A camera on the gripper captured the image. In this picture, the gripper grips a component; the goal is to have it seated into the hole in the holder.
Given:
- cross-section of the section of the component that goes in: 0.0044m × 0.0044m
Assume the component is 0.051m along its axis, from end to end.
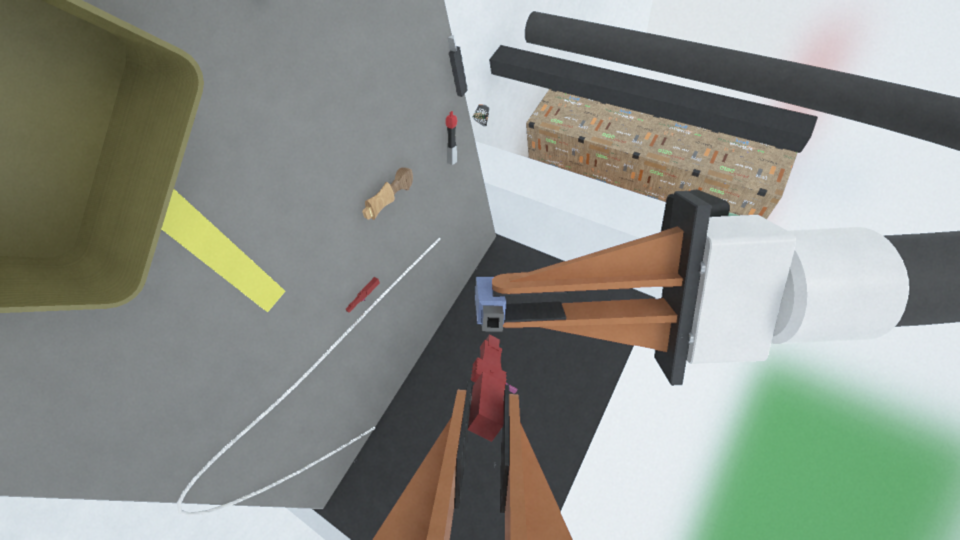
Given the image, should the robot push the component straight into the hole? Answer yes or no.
No. Tilt the component's back end 6° right and 6° away from the camera, pivoting on its tip. Twist it 27° counterclockwise, as seen from its back end. Move the component 0.0017 m right. Then push it straight in.

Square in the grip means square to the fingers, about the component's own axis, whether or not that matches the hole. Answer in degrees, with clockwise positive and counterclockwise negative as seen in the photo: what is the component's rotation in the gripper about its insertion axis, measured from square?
+27°

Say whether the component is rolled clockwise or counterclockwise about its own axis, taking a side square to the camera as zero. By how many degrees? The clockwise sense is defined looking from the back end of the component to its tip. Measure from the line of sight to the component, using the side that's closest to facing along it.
26° clockwise
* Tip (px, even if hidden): (491, 340)
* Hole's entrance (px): (493, 322)
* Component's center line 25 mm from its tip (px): (489, 376)
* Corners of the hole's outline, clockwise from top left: (487, 317), (499, 317), (498, 327), (486, 327)
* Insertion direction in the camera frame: [-0.06, -0.41, 0.91]

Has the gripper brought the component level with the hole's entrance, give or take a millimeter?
No
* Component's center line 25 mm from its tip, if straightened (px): (497, 381)
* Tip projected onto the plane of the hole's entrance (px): (489, 323)
